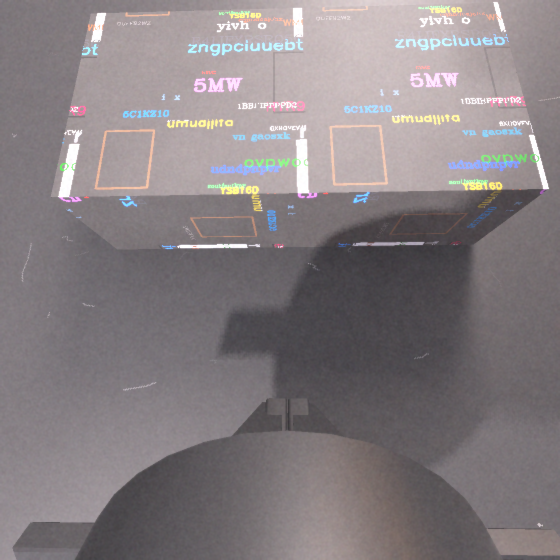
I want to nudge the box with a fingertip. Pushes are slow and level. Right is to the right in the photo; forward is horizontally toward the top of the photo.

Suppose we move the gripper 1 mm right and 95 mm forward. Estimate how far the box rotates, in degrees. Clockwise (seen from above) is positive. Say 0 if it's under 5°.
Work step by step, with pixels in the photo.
The push goes from (287, 406) to (288, 169).
In the photo, it goes mostly up.
The center of mass is at (292, 135). Projected to the push's height, it's at (292, 148).
The push's line passes through the center of mass.
Pushing up, through the center of mass, slides it with almost no turn.
Answer: 0

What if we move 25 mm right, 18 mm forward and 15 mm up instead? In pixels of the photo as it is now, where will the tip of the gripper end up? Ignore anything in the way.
(366, 349)

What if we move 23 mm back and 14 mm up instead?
(288, 496)
